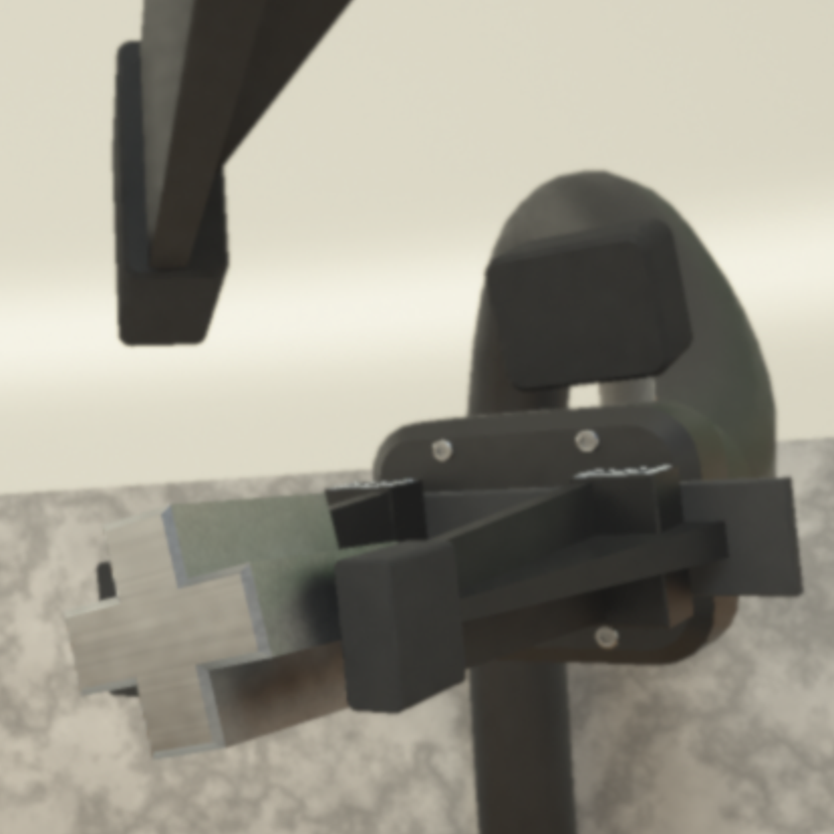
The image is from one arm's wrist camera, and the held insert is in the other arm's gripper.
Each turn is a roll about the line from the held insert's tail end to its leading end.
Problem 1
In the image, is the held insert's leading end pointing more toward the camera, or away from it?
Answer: toward
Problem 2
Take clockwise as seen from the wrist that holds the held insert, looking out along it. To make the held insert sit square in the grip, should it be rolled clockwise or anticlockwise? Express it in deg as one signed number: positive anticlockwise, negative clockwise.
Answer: 12
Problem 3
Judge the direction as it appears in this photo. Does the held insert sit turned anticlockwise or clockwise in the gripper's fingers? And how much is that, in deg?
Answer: 12° anticlockwise
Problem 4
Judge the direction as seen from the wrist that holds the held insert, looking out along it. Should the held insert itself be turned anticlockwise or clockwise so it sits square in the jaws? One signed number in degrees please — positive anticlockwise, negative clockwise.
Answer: 12
